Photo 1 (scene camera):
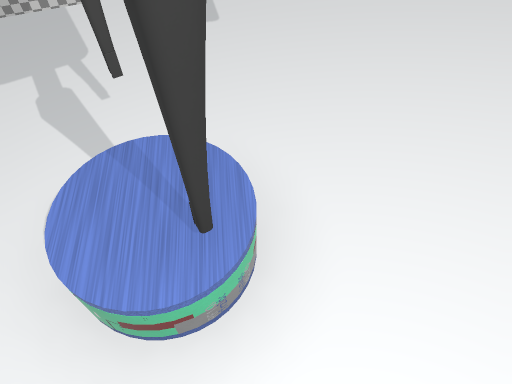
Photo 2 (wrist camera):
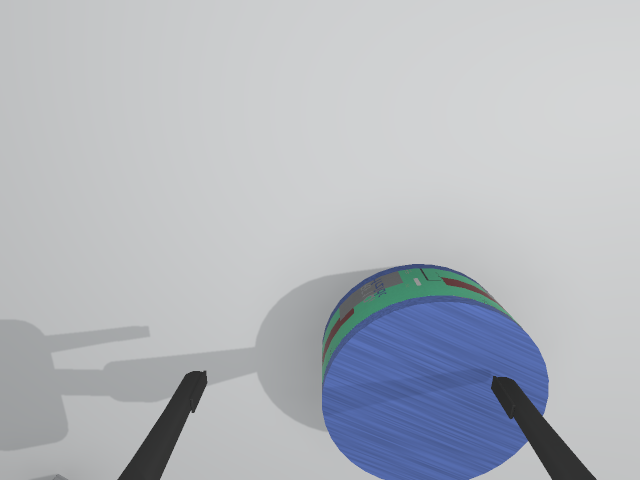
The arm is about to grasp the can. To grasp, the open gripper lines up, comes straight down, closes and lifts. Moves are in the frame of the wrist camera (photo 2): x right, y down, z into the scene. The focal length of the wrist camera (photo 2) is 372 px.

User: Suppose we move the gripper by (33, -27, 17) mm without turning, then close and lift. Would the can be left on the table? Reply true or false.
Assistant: true

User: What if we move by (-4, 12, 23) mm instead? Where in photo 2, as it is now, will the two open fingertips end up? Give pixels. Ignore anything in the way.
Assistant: (215, 386) and (457, 390)

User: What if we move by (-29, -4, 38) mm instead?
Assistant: (168, 337) and (389, 342)

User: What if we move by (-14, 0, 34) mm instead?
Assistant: (199, 348) and (425, 352)

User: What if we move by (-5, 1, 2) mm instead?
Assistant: (194, 378) and (475, 383)
